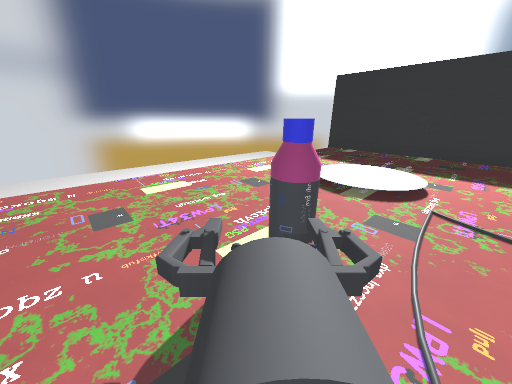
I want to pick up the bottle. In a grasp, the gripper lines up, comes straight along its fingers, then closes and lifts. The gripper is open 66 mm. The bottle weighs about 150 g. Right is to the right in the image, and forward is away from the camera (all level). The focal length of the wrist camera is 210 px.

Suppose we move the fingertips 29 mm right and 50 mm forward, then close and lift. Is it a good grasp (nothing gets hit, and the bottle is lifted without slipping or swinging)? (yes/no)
yes
